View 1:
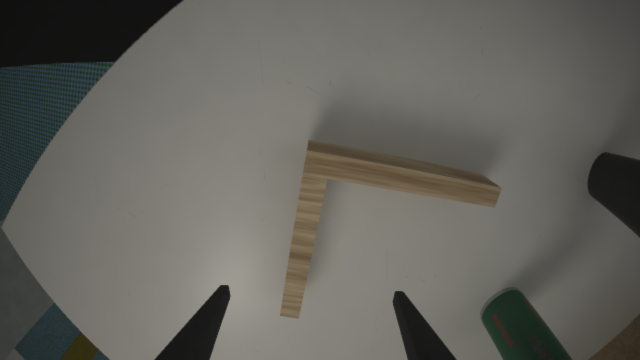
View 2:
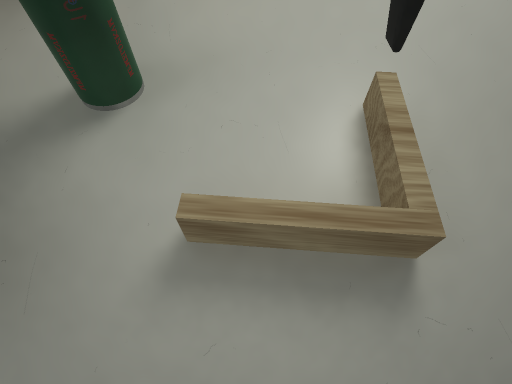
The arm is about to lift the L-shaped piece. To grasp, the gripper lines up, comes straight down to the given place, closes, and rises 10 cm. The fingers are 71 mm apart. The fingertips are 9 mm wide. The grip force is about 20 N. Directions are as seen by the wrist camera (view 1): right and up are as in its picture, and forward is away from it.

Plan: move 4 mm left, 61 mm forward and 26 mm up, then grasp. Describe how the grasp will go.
The fingers miss it, and close on air.
